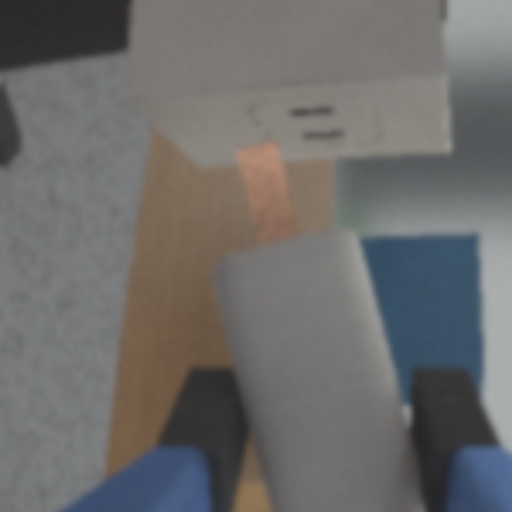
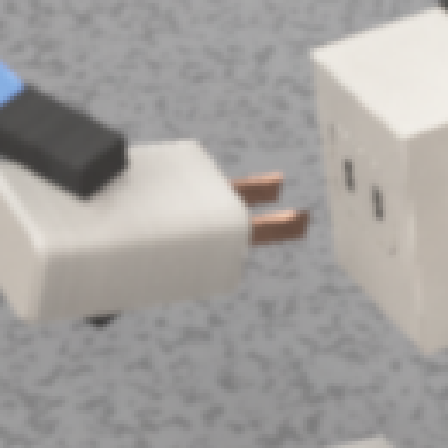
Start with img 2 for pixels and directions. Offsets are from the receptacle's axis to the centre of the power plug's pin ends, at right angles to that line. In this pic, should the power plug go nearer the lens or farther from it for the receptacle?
Nearer
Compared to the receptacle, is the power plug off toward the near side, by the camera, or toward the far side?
Toward the far side, 15.0 mm.
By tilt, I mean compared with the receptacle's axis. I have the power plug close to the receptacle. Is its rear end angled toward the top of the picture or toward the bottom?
Top
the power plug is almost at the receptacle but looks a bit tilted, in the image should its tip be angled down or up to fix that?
its tip should be angled up.
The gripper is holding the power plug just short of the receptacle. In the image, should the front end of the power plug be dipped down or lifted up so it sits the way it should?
up
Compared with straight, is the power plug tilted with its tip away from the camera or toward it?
It's tilted with its tip away from the camera.
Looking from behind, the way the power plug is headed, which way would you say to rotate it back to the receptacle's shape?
Counterclockwise.
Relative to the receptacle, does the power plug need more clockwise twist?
No.
